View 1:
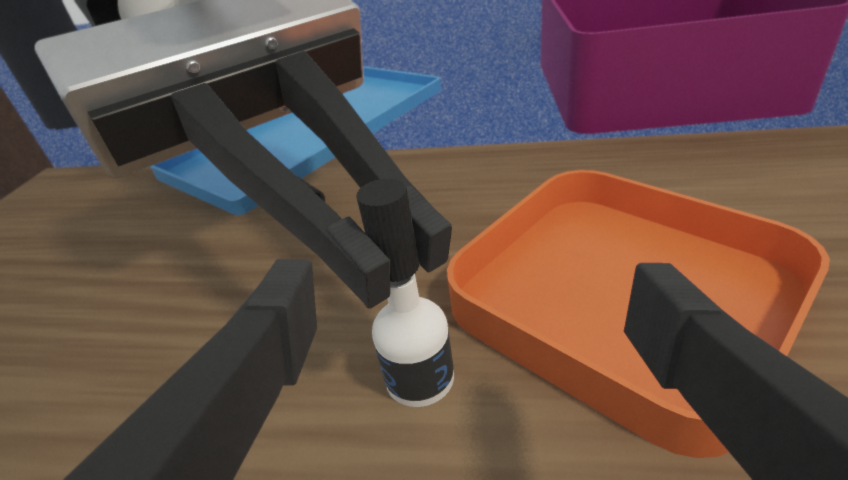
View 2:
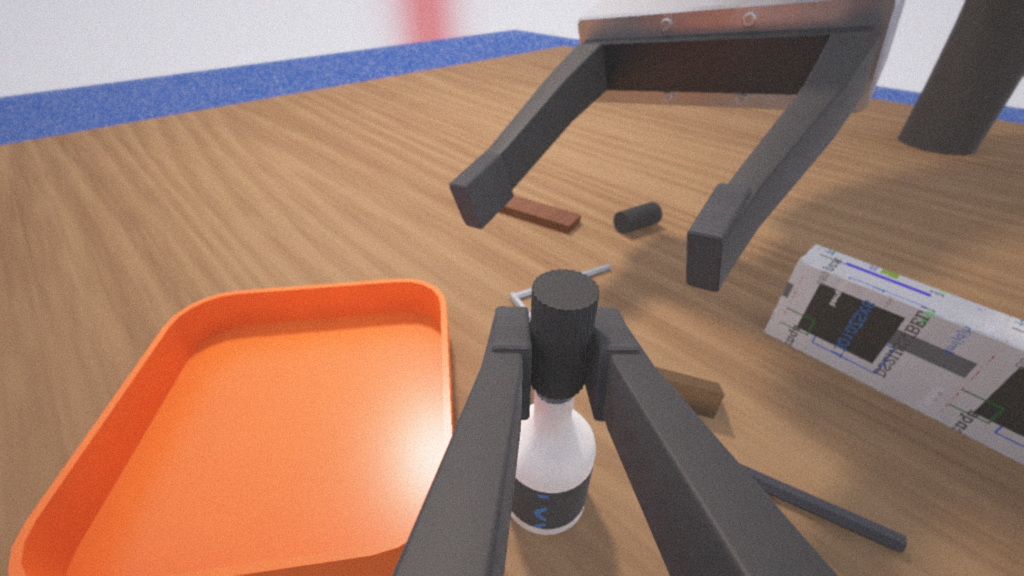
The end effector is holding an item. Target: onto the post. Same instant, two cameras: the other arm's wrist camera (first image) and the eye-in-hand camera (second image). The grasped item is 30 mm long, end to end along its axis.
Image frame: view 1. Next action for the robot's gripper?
It's lined up and straight, so push it straight on.
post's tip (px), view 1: (398, 276)
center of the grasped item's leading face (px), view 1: (396, 266)
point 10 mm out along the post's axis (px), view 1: (394, 254)
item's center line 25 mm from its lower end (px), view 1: (384, 205)
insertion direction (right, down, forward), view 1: [0.12, 0.79, 0.60]
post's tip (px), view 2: (555, 388)
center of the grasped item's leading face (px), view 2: (556, 376)
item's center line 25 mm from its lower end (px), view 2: (563, 304)
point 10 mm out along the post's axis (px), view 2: (557, 363)
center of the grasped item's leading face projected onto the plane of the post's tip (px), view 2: (555, 388)
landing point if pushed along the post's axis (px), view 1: (399, 276)
